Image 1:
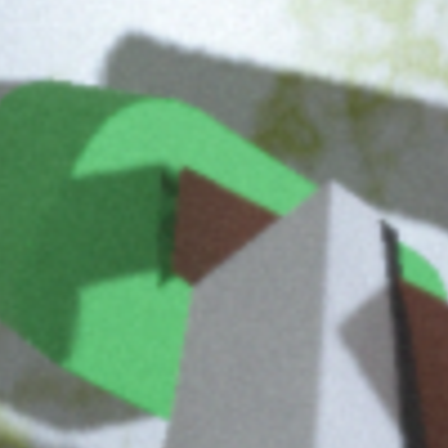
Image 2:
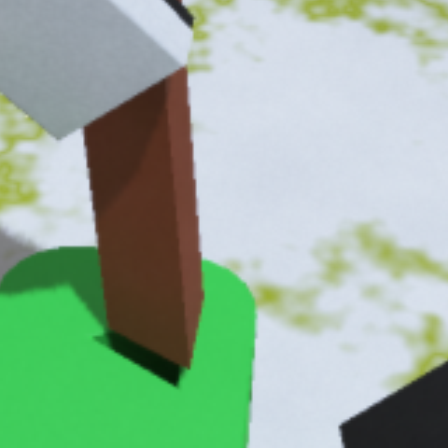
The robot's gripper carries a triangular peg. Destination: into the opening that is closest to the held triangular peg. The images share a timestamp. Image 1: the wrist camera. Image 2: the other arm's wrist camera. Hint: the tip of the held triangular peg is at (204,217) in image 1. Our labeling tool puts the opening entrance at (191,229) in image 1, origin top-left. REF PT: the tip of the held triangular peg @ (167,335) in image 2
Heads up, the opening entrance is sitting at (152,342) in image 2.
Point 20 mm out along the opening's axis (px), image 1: (258,254)
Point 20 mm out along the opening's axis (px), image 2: (153,235)
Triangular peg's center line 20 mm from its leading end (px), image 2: (156,222)
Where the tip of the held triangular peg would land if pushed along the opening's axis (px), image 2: (167,344)
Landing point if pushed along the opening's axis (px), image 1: (199,215)

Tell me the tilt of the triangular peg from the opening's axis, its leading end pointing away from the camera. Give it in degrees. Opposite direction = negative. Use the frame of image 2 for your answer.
-3

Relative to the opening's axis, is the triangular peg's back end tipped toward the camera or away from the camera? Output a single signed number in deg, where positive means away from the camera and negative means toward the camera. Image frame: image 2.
3
